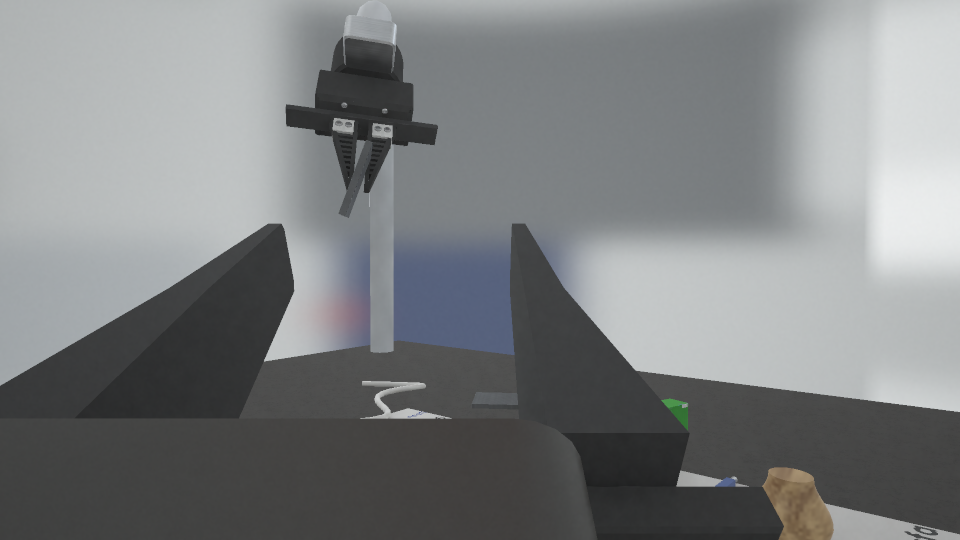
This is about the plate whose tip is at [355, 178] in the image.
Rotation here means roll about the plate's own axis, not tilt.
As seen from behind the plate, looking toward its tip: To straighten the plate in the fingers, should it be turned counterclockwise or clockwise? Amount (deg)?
clockwise, 16 degrees
